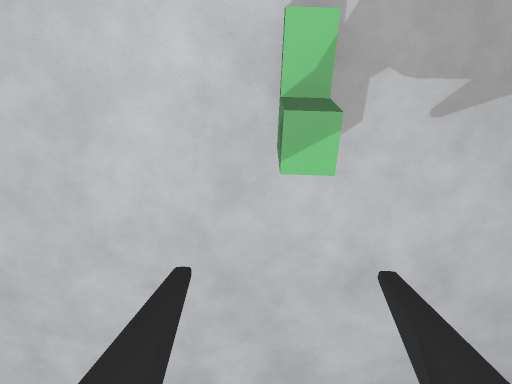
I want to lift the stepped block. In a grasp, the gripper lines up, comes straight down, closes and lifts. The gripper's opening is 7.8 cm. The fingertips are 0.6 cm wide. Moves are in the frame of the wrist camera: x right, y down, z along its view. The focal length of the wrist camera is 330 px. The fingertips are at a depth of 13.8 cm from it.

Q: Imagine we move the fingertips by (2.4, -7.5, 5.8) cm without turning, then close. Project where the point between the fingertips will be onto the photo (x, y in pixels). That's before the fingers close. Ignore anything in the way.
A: (316, 123)

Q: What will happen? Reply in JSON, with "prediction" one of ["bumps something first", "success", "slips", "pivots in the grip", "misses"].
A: {"prediction": "success"}

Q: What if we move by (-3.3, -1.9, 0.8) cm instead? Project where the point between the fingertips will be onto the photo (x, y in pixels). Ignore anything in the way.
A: (207, 225)

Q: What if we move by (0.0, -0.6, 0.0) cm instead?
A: (284, 258)
